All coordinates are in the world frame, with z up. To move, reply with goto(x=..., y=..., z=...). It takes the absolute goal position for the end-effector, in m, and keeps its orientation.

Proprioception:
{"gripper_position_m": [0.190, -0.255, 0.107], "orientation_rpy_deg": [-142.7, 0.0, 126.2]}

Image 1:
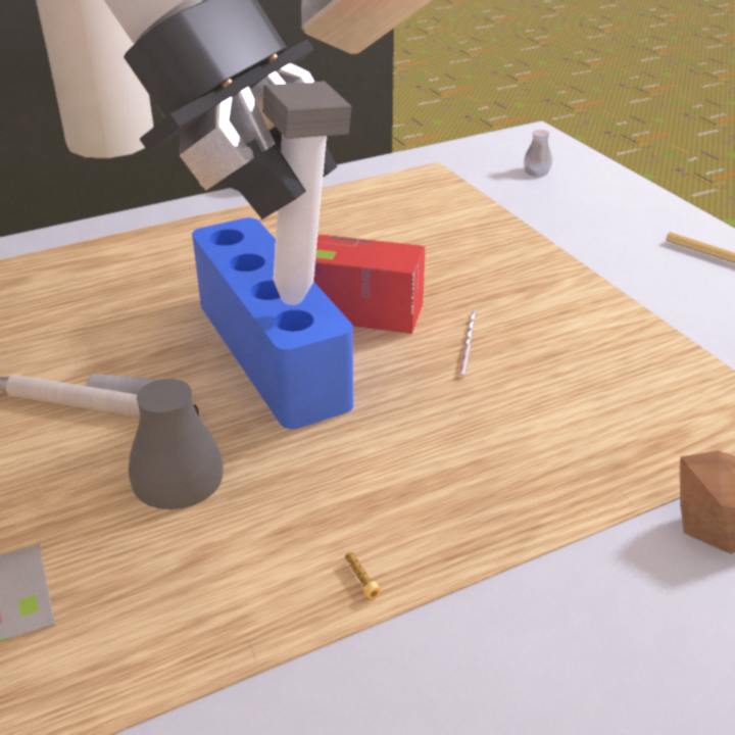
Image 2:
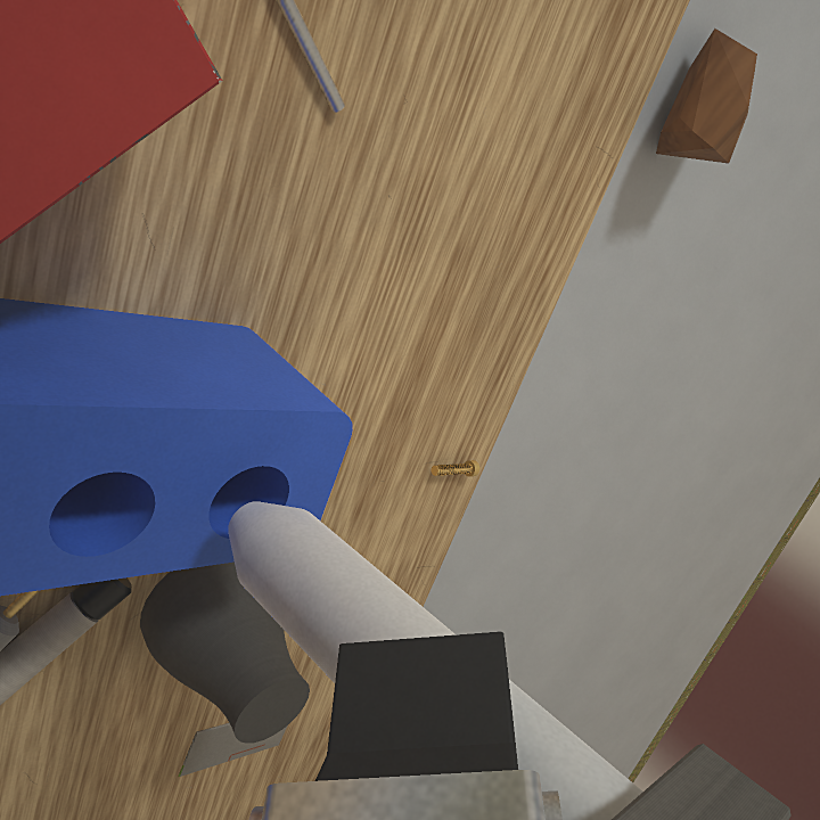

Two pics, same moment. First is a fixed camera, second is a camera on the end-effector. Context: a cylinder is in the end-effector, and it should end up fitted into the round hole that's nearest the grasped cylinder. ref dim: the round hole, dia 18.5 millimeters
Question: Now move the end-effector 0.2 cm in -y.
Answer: goto(x=0.190, y=-0.257, z=0.107)
